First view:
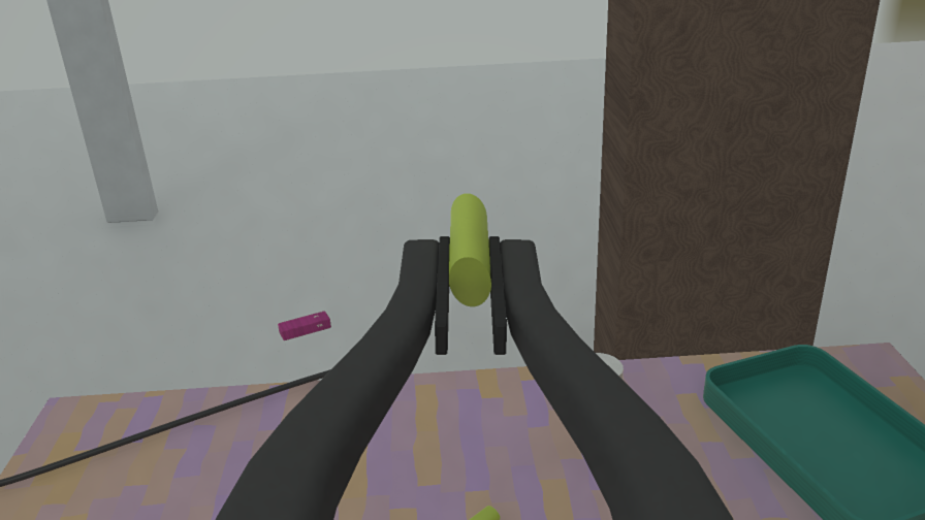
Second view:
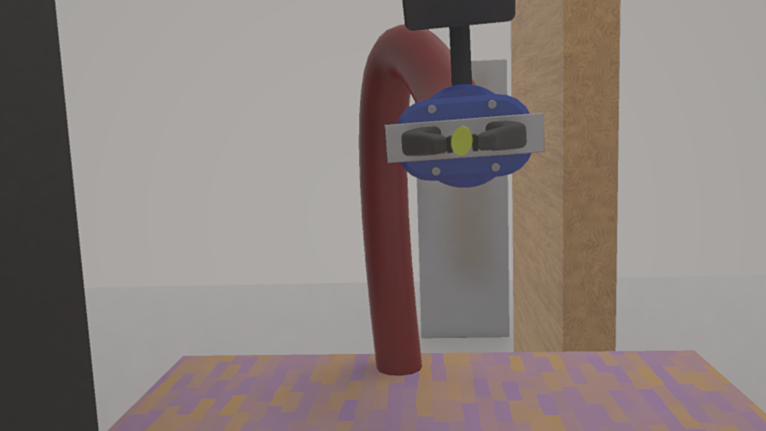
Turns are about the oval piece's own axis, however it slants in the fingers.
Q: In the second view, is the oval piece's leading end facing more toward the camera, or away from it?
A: Toward
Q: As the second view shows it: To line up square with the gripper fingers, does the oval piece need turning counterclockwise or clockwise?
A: Counterclockwise
